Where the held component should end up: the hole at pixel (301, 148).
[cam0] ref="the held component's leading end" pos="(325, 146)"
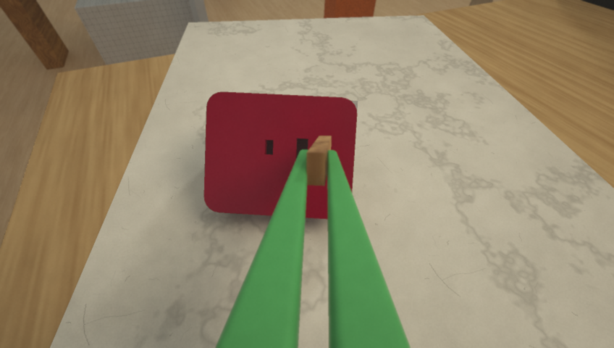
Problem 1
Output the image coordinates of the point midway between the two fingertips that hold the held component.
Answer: (318, 153)
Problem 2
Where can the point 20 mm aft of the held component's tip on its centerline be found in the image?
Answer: (321, 154)
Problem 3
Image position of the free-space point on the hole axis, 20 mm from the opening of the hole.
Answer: (299, 147)
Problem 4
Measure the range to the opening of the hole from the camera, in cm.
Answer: 13.0 cm
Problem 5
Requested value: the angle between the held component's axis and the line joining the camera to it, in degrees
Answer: 9
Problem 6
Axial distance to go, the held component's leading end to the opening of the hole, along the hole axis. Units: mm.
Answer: Unclear when looking along the axis: roughly 4 to 18 mm. A side view would settle it.
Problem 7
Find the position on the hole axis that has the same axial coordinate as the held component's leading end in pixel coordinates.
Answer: (300, 148)
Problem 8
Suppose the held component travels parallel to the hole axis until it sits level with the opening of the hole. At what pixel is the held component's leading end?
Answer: (324, 147)
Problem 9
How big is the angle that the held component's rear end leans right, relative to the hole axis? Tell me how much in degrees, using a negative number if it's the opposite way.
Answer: -5
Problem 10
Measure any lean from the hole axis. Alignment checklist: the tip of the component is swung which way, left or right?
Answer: right
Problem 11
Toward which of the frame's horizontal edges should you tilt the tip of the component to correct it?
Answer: Toward the bottom edge
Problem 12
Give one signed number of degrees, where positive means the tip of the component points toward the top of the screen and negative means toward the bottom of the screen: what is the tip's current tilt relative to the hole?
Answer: 10
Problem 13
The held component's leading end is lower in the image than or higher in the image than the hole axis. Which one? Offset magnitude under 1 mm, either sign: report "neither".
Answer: neither
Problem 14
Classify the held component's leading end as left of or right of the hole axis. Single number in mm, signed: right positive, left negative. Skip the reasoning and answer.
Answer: 10.7
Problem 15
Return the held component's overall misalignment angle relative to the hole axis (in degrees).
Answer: 12
